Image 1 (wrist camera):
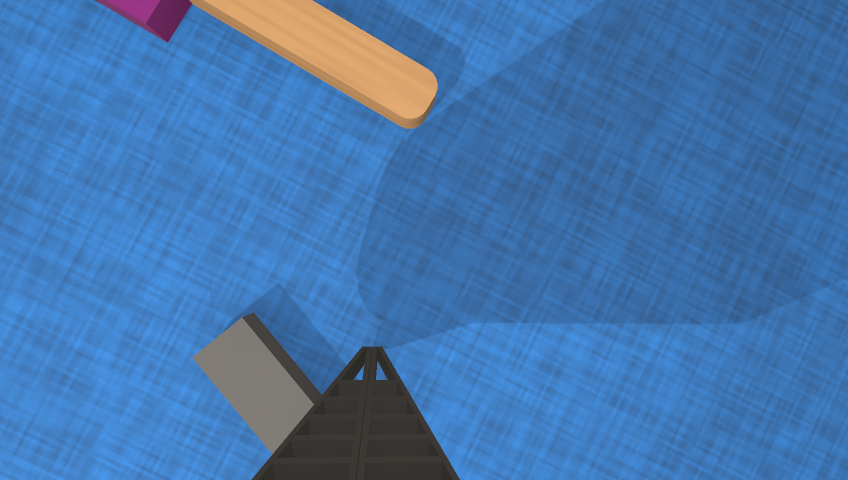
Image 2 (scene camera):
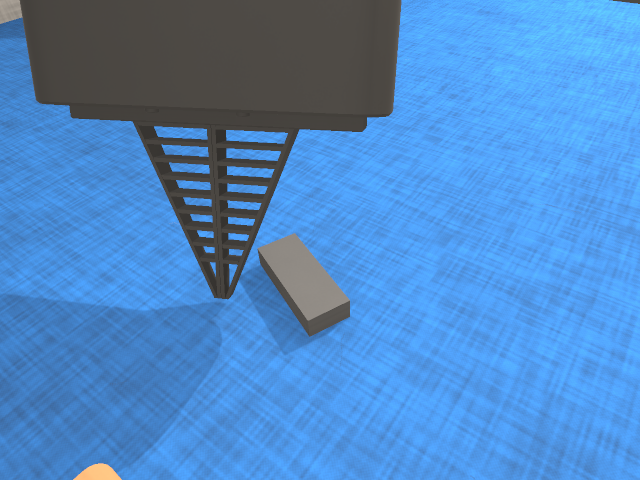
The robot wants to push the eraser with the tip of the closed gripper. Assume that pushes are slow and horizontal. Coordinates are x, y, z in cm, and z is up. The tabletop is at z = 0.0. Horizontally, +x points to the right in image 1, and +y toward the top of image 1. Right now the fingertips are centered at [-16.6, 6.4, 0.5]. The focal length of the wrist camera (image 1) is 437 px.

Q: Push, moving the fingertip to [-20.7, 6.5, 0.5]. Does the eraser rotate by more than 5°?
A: Yes
